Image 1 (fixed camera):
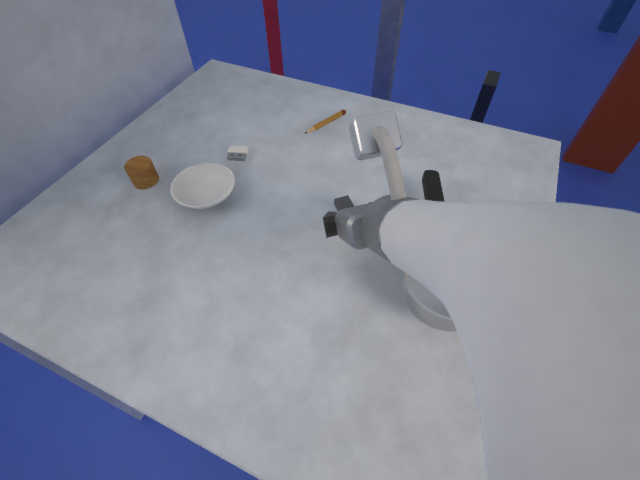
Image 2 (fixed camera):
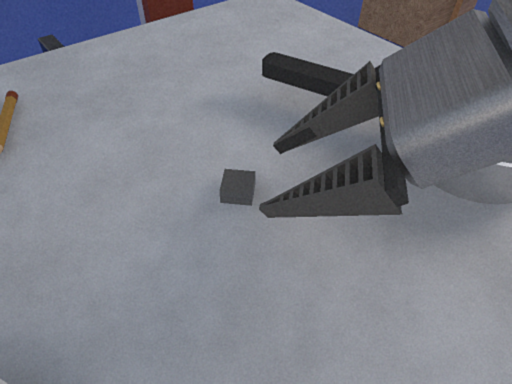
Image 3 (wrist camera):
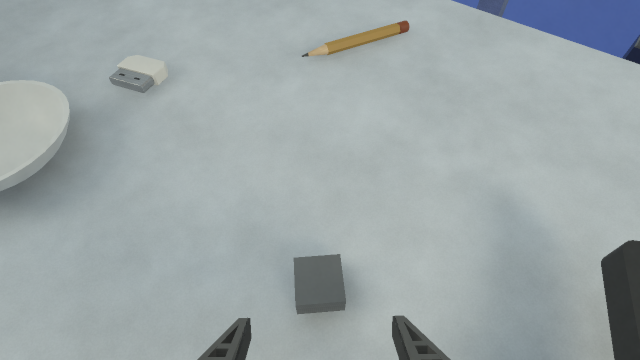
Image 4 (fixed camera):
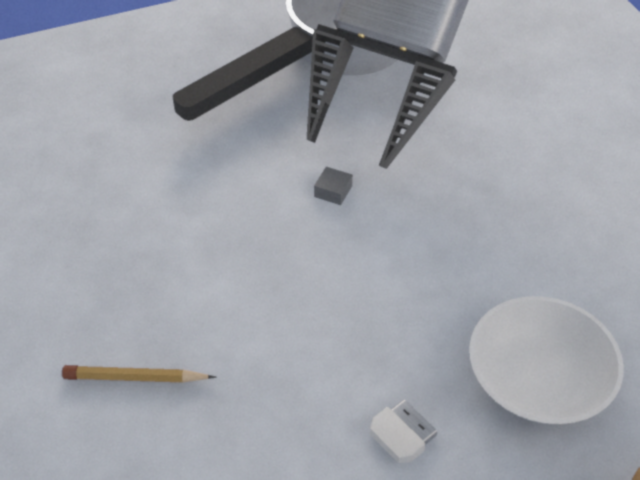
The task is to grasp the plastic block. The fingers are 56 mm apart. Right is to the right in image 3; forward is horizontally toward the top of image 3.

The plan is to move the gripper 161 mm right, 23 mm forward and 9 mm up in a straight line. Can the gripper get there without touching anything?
No.
